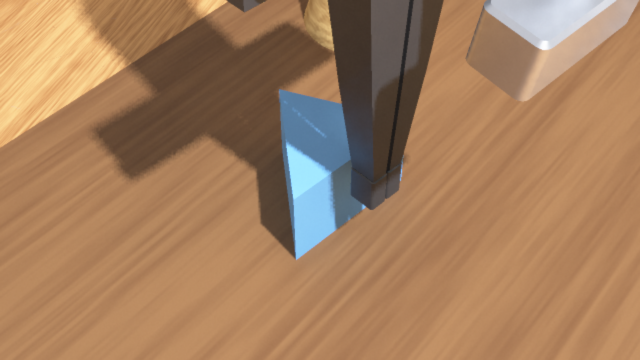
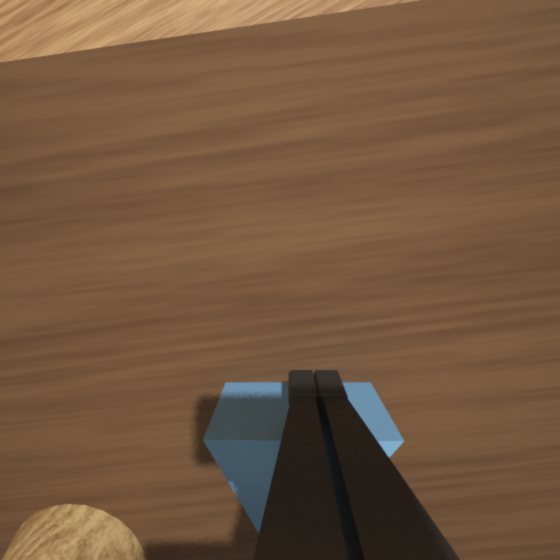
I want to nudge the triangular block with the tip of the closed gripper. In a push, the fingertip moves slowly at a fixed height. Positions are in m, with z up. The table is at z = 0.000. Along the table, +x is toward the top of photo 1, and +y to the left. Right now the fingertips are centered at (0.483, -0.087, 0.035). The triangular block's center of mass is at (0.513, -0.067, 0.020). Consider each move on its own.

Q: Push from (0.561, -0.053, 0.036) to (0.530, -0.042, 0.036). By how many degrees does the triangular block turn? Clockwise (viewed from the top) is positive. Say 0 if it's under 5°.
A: -29

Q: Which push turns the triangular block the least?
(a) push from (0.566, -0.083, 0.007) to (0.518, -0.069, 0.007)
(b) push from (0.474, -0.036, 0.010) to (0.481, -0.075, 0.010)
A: (a)

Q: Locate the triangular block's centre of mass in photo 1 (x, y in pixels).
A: (326, 165)
